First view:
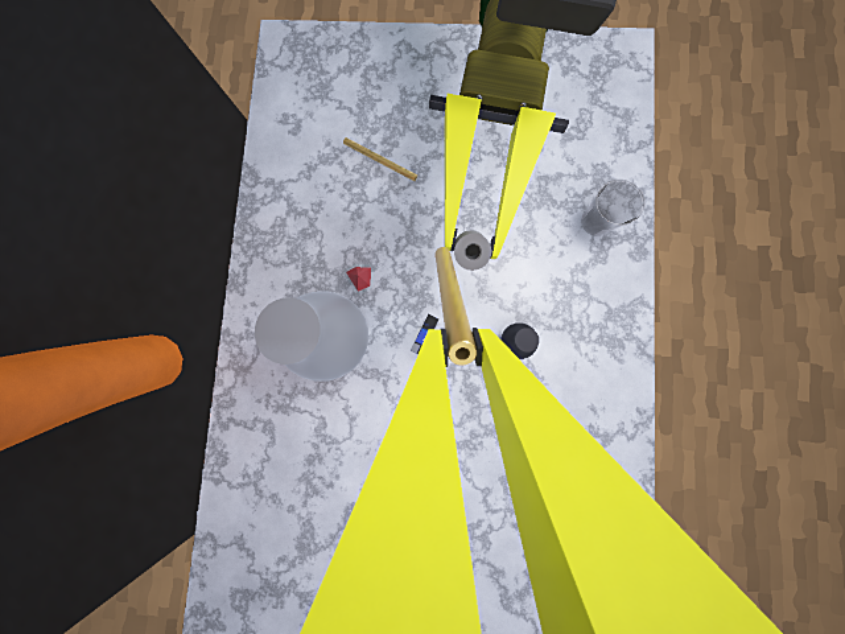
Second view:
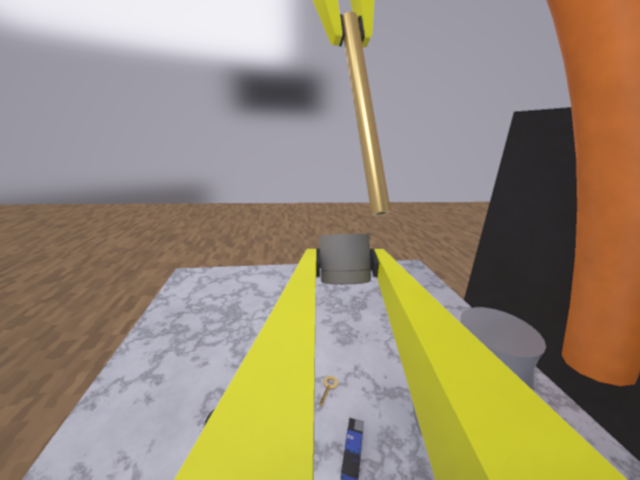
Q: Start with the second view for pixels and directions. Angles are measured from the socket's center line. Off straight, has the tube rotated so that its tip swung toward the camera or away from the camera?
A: Toward the camera

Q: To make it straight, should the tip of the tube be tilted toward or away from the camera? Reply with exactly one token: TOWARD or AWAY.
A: AWAY

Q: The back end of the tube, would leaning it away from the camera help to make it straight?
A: No

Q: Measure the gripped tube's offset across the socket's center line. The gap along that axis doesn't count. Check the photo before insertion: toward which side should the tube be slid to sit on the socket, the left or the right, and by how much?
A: The left, 20 mm

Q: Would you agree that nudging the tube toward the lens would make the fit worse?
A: No

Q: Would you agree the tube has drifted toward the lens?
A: No

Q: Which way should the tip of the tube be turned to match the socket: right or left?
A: Left

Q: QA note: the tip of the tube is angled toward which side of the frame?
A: Right

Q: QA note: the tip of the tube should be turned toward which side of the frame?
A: Left
